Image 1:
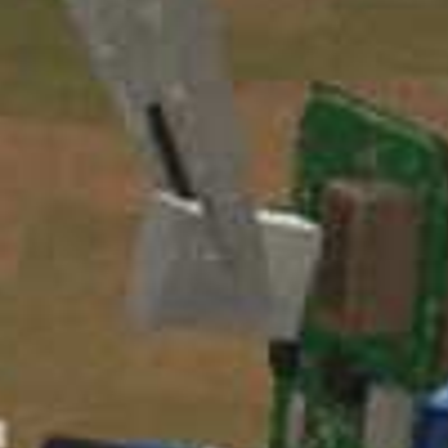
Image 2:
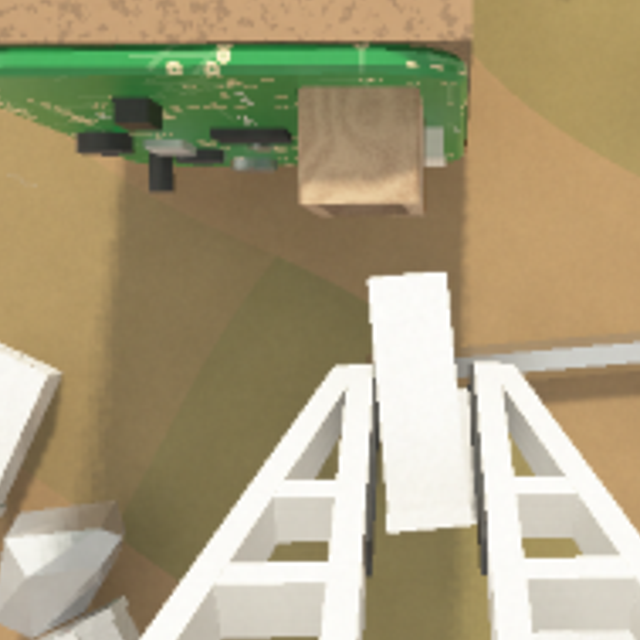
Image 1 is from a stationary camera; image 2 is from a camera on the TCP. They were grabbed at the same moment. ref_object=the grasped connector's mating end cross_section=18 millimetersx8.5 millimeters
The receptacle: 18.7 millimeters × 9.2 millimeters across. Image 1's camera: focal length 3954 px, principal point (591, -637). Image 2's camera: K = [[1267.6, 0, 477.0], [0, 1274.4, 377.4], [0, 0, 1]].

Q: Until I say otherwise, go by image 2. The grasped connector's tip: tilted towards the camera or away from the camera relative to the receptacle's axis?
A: Away
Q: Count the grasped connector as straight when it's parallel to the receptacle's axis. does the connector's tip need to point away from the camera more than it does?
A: no
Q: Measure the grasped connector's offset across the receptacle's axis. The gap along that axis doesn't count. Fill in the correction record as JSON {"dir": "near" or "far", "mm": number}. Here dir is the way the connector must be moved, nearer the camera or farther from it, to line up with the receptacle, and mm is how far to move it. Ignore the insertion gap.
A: {"dir": "near", "mm": 2}
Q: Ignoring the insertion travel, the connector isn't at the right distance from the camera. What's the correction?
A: Bring it closer to the camera.
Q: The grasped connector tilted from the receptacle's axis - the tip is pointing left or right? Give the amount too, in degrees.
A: Left, 4.1°
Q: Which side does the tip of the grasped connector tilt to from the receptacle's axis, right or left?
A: Left
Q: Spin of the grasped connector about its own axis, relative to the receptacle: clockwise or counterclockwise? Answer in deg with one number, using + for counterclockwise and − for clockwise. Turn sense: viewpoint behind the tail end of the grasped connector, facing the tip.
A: -1.5
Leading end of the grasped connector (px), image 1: (296, 278)
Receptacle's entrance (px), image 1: (334, 258)
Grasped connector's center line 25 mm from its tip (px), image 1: (162, 261)
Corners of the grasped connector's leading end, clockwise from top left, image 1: (297, 215), (323, 229), (296, 341), (269, 325)
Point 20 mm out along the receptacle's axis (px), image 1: (222, 262)
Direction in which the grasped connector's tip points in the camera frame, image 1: [0.80, 0.23, 0.56]
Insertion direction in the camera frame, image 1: [0.86, 0.07, 0.50]
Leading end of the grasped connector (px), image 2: (408, 288)
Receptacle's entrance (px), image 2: (366, 210)
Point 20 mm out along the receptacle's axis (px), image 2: (369, 386)
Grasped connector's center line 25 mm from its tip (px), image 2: (427, 506)
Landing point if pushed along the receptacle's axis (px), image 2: (407, 211)
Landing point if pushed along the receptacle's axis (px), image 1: (346, 275)
